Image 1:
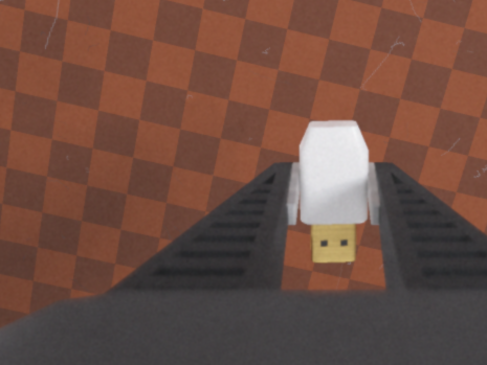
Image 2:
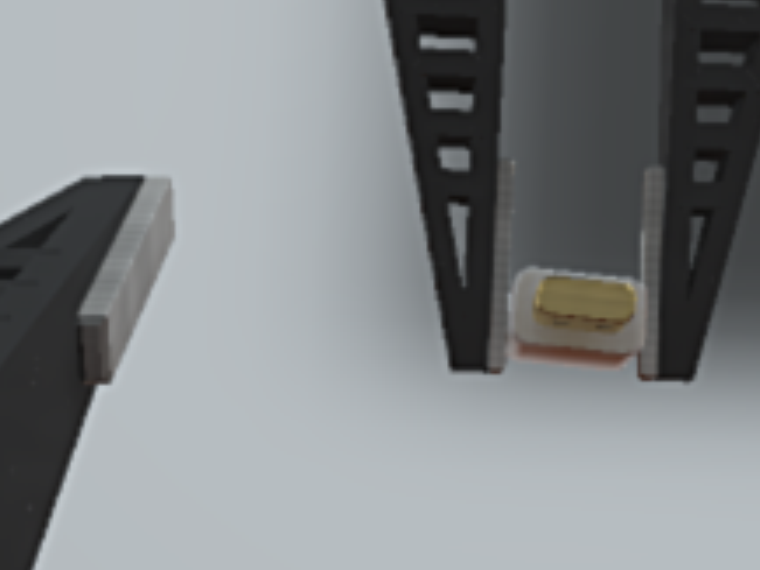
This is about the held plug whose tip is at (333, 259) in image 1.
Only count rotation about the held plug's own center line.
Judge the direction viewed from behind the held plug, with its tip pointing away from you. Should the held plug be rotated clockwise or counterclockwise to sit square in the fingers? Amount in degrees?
4° clockwise
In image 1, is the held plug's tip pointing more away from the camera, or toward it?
away
